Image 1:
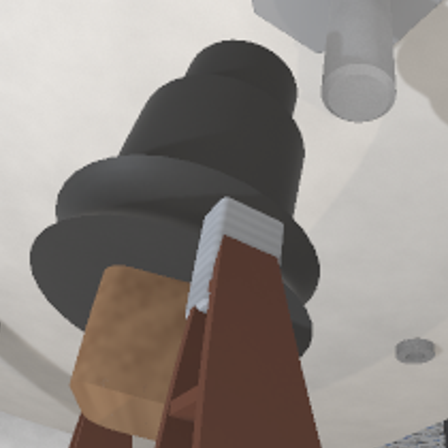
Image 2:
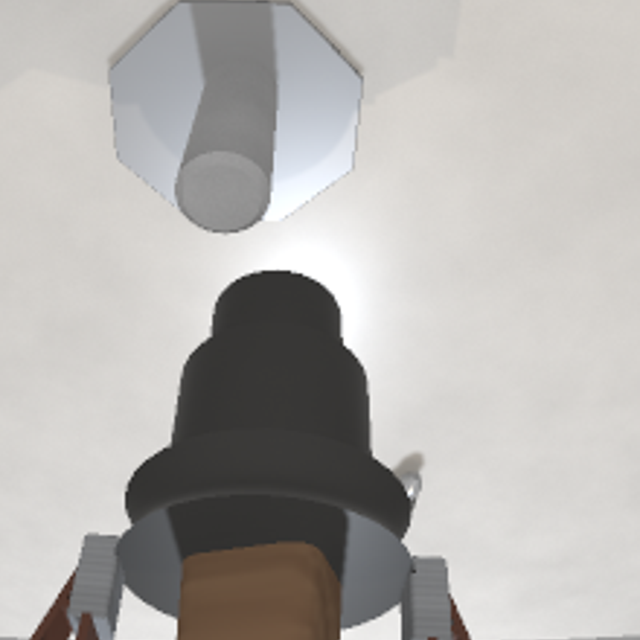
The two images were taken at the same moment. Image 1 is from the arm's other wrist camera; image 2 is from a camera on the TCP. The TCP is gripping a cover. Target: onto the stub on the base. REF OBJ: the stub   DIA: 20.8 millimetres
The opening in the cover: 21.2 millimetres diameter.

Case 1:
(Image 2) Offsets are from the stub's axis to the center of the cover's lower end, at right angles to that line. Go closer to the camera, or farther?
Closer.
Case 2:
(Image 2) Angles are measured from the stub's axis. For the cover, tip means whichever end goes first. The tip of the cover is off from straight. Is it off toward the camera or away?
toward
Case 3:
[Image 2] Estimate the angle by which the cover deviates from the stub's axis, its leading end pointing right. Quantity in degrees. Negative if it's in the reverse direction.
-1
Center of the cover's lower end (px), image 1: (241, 88)
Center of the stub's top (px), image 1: (358, 98)
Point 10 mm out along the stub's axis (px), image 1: (358, 122)
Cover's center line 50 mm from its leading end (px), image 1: (188, 239)
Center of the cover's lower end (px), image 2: (277, 318)
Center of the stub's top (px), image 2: (221, 198)
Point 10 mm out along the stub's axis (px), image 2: (217, 222)
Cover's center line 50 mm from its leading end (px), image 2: (268, 498)
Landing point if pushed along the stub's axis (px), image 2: (278, 305)
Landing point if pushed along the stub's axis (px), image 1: (244, 76)
